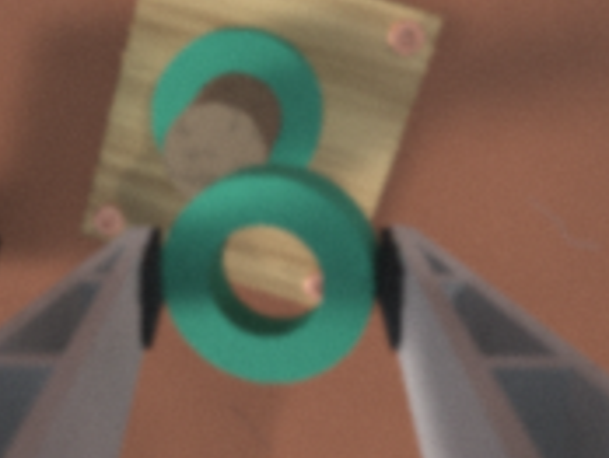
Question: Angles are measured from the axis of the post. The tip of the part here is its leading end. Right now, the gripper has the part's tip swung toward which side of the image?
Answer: Right
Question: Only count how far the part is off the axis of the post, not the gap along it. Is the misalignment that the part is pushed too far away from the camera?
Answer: Yes
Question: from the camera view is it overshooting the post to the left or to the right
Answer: to the right
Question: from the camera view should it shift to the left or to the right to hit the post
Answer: to the left
